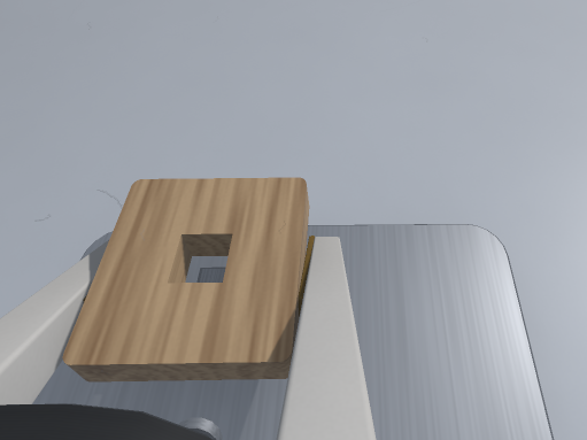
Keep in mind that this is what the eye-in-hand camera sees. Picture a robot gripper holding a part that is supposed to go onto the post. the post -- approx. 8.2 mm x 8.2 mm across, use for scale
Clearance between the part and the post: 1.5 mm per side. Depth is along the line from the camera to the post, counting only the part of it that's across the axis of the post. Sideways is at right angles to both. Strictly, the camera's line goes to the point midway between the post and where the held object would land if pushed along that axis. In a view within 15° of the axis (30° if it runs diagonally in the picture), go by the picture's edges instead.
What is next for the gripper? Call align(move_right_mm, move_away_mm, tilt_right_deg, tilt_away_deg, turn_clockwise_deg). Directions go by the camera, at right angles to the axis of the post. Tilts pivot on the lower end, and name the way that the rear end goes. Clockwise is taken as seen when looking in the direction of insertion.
align(0.2, -0.1, 0, 0, 0)
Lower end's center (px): (211, 278)
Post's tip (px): (213, 282)
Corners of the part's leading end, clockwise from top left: (146, 202), (310, 200), (296, 379), (80, 382)
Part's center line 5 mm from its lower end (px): (206, 268)
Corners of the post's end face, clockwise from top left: (202, 269), (230, 268), (225, 295), (195, 296)
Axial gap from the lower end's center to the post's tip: 0.15 cm
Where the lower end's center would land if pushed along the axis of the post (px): (212, 282)
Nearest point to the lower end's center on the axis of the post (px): (212, 279)
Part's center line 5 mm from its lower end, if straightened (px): (206, 268)
